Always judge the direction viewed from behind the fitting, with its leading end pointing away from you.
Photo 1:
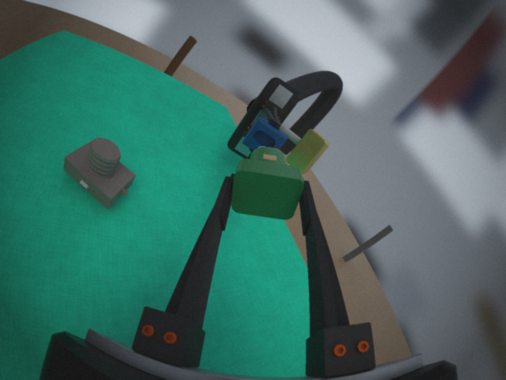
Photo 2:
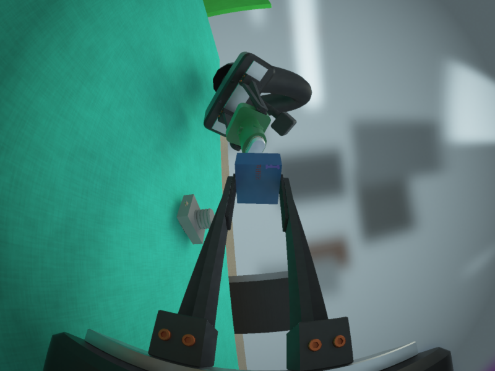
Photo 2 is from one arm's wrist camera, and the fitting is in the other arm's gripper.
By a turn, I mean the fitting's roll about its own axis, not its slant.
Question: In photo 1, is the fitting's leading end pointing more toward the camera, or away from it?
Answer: Away
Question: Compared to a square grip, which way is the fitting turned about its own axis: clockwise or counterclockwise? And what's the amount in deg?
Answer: 6.9 degrees clockwise
